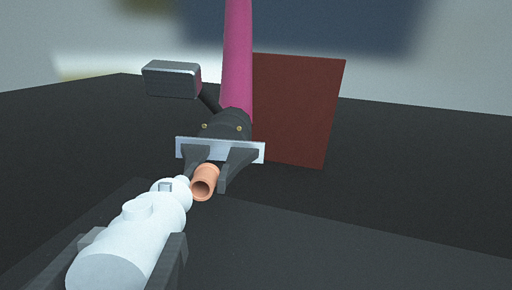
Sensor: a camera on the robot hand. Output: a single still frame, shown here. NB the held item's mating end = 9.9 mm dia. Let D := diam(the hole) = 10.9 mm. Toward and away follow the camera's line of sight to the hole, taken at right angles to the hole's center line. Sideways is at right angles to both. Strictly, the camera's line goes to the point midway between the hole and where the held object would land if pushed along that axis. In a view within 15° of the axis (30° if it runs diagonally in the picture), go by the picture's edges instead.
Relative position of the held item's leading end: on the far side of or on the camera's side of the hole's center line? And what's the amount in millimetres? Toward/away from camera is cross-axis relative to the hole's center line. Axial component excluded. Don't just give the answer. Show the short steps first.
Tip at (181, 182), hole at (200, 189)
Gap along the axis ≈ 7.7 mm
Pushed straight in, it lands at (185, 177)
Its miss has a component of 3.7 px towards the camera
Scale that way ≈ 1.55 px/mm
Offset = 3.7 / 1.55 = 2.4 mm
=> 2.4 mm to the camera's side

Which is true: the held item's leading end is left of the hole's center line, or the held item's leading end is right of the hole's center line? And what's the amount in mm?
11.2 mm left
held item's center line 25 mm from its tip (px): (164, 206)
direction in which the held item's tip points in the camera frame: [-0.03, -0.25, 0.97]
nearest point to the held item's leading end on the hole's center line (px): (197, 196)
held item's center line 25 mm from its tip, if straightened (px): (164, 206)
